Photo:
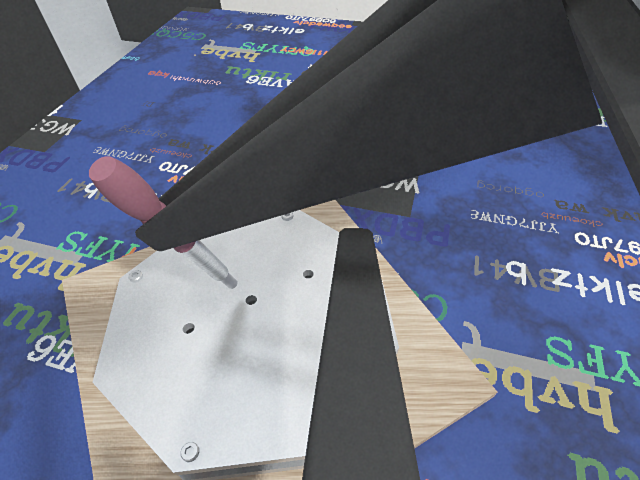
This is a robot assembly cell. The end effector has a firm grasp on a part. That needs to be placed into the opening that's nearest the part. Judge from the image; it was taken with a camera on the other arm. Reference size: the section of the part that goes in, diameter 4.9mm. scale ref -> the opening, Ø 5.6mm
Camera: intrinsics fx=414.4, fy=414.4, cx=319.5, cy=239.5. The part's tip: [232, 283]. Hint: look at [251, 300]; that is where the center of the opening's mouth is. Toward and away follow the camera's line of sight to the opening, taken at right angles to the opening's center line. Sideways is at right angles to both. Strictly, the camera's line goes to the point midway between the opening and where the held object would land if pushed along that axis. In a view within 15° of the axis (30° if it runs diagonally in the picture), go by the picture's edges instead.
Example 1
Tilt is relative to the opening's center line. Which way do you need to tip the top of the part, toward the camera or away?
away
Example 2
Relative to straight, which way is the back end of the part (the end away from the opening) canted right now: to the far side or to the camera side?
Camera side
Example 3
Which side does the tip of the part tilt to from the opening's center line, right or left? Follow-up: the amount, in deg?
15° right
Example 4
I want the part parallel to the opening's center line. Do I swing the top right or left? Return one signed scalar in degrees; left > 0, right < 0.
-15
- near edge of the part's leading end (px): [234, 288]
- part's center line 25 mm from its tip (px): [208, 262]
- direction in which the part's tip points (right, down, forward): [0.20, 0.44, 0.88]
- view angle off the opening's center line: 35°
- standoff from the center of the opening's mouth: 16.0 mm
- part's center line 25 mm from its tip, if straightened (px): [221, 248]
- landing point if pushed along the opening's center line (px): [238, 303]
